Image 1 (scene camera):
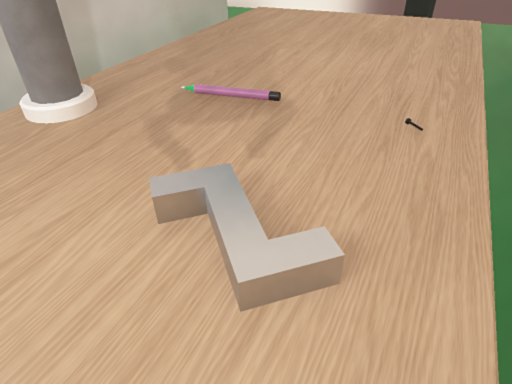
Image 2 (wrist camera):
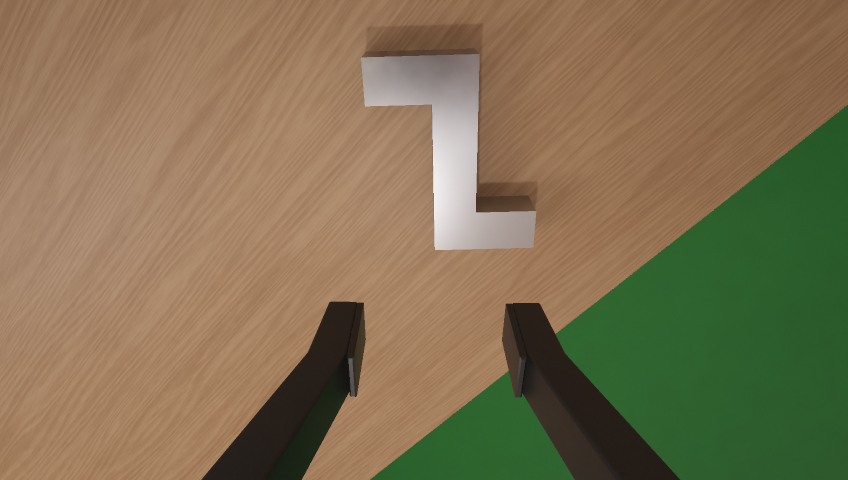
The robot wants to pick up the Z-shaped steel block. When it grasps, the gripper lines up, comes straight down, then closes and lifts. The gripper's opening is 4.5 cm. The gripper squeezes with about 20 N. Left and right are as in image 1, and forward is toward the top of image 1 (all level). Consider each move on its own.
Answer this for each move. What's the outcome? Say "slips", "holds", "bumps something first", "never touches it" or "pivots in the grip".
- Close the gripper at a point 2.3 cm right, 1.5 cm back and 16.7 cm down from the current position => never touches it
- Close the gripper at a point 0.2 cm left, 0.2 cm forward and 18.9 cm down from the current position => bumps something first
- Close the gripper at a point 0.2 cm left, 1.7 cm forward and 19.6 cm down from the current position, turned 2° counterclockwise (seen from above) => bumps something first
